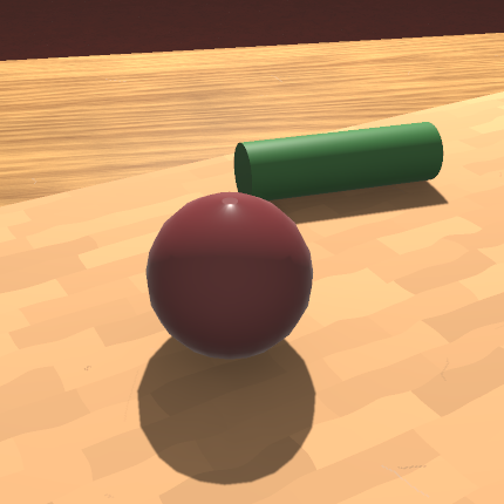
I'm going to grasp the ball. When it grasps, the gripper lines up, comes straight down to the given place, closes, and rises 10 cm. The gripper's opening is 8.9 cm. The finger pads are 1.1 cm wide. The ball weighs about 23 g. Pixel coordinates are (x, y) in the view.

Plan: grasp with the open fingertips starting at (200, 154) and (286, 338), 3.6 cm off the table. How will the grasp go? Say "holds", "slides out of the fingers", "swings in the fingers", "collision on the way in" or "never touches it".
slides out of the fingers
